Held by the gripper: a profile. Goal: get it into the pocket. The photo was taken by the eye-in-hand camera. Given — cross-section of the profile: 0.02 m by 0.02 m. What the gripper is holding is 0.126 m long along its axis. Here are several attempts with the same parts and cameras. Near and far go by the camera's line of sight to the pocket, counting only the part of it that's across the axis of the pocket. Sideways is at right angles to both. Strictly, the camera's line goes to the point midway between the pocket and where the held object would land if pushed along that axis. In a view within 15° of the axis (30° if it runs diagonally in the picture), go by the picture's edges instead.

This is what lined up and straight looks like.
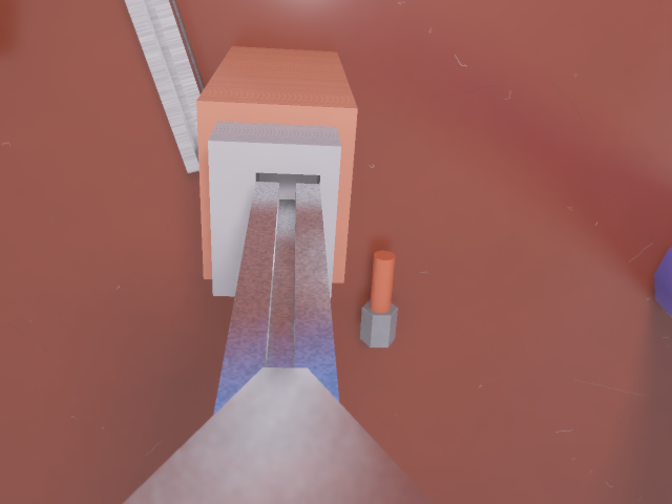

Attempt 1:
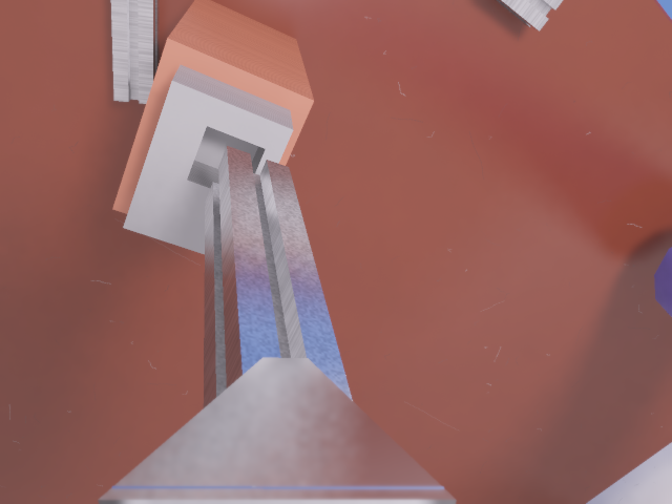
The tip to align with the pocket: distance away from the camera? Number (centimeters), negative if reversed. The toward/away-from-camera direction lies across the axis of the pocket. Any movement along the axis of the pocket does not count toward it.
0.32
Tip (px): x=246, y=184
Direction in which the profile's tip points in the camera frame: [-0.17, -0.52, 0.83]
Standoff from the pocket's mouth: 2.33 cm

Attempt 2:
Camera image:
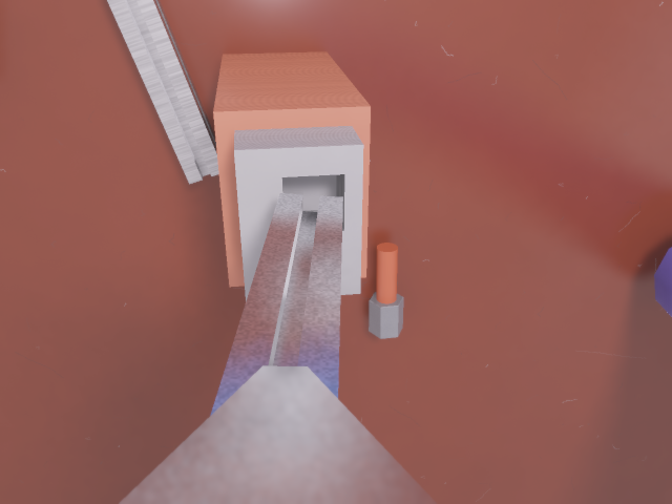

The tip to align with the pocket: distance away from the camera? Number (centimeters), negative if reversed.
-0.16
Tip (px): x=310, y=224
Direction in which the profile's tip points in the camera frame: [0.02, -0.41, 0.91]
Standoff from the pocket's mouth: 1.07 cm

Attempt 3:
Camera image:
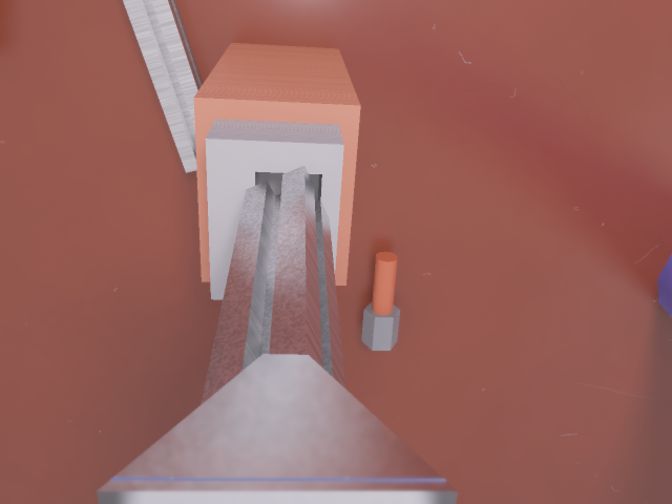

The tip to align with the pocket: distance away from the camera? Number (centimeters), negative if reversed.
0.01
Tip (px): x=288, y=204
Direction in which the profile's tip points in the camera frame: [-0.05, -0.47, 0.88]
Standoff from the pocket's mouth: 0.05 cm

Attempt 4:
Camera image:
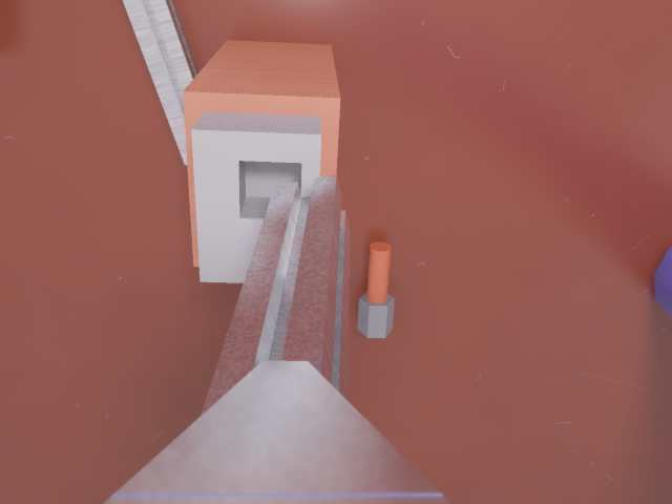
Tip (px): x=313, y=208
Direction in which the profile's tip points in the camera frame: [0.03, -0.46, 0.89]
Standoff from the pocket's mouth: 1.38 cm

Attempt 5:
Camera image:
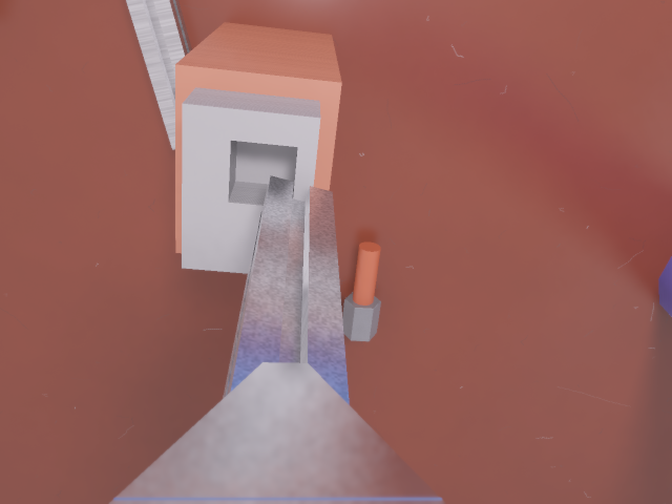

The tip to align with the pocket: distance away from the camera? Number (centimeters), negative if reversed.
-0.90
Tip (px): x=293, y=212
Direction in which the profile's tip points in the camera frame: [-0.03, -0.45, 0.89]
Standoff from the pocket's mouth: 0.47 cm

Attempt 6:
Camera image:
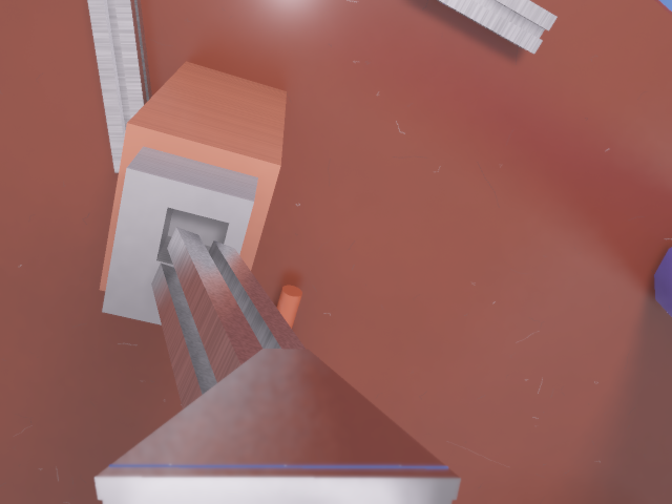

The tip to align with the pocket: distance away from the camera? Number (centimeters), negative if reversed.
0.00
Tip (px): x=193, y=265
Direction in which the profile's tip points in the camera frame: [-0.35, -0.30, 0.89]
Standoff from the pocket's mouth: 1.51 cm

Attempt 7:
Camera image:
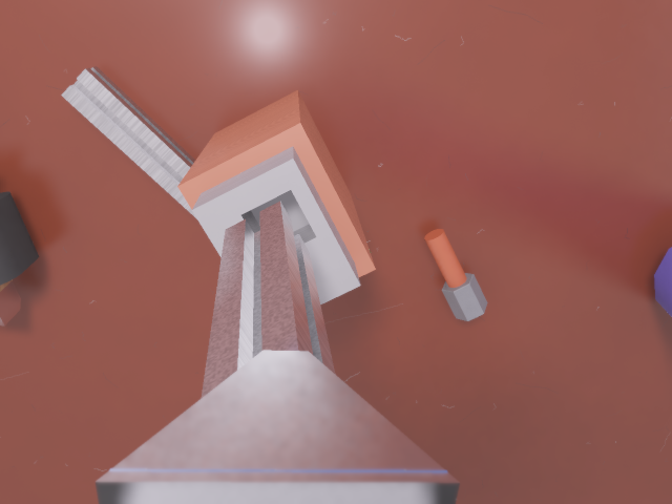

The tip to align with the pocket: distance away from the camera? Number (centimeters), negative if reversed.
0.42
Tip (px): x=267, y=240
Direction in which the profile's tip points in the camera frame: [-0.12, -0.37, 0.92]
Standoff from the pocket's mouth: 2.88 cm
